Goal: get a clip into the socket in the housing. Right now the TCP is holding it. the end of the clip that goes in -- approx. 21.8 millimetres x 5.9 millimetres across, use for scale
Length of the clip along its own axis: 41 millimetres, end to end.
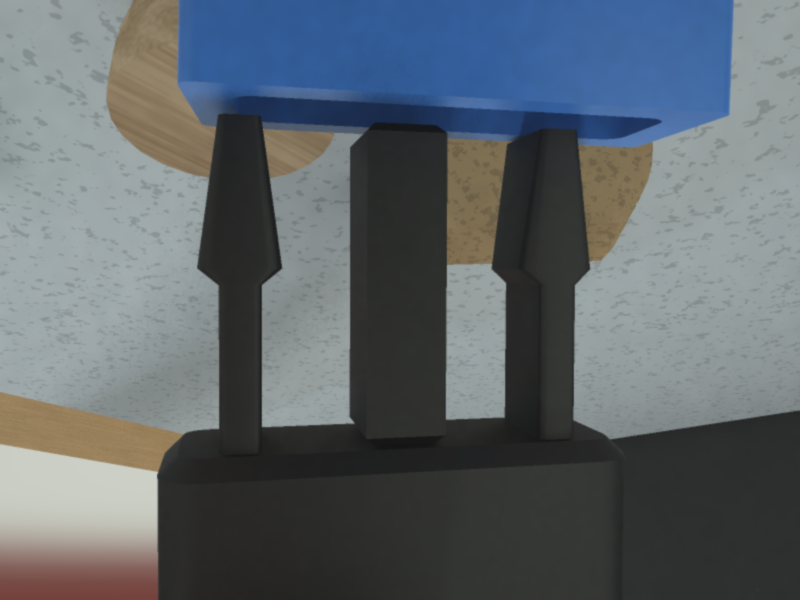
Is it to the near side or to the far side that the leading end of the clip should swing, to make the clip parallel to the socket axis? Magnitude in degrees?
far side, 0.2°

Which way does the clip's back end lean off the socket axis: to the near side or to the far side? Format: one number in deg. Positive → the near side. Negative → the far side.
-0.2

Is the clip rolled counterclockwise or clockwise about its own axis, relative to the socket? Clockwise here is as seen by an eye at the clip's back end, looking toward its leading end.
clockwise

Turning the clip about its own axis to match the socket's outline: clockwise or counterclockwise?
counterclockwise

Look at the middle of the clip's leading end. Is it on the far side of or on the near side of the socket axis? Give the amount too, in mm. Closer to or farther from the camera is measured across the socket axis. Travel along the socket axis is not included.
far side, 1.7 mm

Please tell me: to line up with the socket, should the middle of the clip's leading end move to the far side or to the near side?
near side

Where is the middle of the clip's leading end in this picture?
(396, 131)

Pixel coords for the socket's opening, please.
(446, 120)

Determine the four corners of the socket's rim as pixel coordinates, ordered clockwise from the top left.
(230, 94), (670, 119), (616, 140), (239, 120)

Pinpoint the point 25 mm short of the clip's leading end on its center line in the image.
(394, 567)

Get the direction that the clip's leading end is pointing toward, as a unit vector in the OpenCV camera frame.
[0.00, -1.00, -0.03]

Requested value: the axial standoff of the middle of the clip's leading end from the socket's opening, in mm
0.4 mm

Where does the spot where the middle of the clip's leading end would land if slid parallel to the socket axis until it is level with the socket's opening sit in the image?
(396, 125)

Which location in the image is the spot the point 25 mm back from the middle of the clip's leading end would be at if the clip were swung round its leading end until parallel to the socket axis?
(385, 567)
